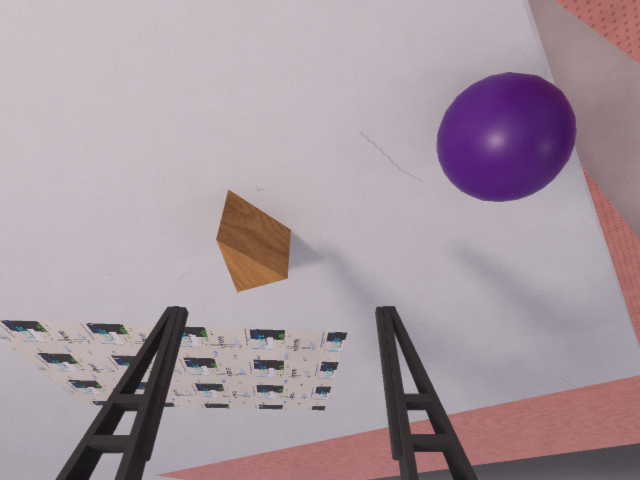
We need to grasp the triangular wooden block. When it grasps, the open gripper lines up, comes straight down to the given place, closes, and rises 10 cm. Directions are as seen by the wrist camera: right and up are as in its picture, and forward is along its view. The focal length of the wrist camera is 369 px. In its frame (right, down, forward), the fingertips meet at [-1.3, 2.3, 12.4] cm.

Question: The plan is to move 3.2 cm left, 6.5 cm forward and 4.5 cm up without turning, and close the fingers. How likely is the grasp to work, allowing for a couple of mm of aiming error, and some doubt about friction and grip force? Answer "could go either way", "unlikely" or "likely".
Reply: could go either way

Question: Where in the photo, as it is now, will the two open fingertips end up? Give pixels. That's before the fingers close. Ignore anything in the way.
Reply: [170, 197] and [293, 197]

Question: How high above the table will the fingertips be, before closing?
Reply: 0.7 cm
